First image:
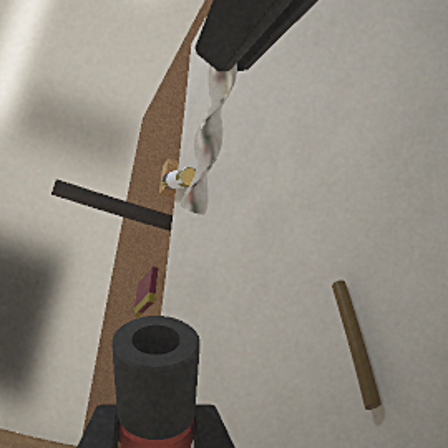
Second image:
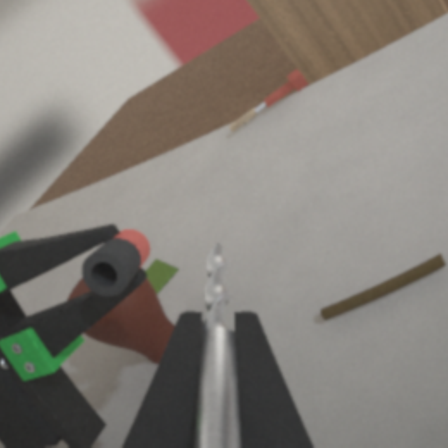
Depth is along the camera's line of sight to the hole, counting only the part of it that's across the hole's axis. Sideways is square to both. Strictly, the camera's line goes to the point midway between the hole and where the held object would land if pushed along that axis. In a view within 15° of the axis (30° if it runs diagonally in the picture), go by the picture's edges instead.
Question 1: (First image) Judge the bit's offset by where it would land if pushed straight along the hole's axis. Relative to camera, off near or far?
Far

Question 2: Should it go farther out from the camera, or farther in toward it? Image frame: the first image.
Farther in toward the camera, 32 mm.

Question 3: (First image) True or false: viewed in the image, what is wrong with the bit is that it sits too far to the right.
True

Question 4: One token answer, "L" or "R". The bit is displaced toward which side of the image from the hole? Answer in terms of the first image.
R

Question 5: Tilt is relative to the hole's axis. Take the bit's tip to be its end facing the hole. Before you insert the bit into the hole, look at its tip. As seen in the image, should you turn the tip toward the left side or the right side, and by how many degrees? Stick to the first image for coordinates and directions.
The right side, 10 degrees

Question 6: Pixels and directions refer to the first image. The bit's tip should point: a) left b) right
b

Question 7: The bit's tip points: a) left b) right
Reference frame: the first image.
a

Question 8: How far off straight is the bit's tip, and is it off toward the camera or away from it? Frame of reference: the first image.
3°, away from the camera
